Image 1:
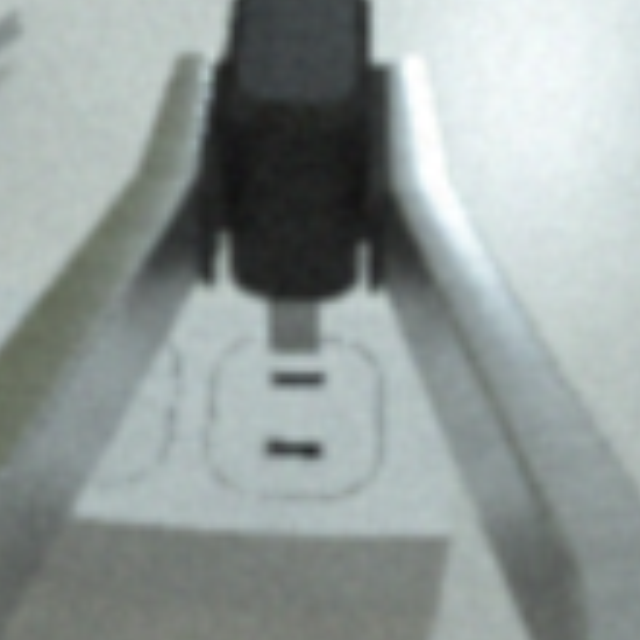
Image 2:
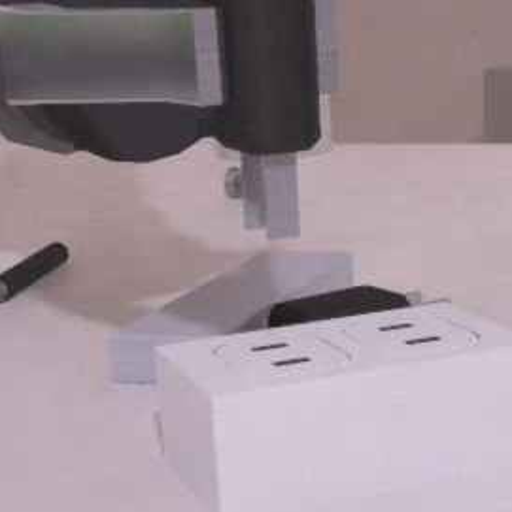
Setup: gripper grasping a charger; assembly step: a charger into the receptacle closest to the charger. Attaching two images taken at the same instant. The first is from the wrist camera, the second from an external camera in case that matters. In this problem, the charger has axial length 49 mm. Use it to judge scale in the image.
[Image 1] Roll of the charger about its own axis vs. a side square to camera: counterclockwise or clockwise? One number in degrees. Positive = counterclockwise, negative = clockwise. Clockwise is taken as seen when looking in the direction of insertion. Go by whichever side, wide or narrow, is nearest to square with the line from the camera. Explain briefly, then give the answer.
Across its tip, its midline runs from (272,312) to (321,314)
Square to the camera, that would run from (272,313) to (321,314)
So it's rolled about 2° clockwise
Answer: -2
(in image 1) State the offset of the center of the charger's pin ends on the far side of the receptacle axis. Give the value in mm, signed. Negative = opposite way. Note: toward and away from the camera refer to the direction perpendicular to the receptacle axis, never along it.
0.0
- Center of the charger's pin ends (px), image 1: (296,313)
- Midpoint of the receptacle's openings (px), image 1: (295,413)
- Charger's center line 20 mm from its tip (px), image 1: (297,214)
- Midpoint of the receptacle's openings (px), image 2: (280,354)
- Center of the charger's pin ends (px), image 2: (272,233)
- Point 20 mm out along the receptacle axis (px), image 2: (274,256)
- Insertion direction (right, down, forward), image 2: [0.06, 0.94, 0.34]
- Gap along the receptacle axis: 24.6 mm
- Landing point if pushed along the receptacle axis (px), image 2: (279,354)
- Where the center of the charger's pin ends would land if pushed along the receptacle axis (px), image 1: (296,414)
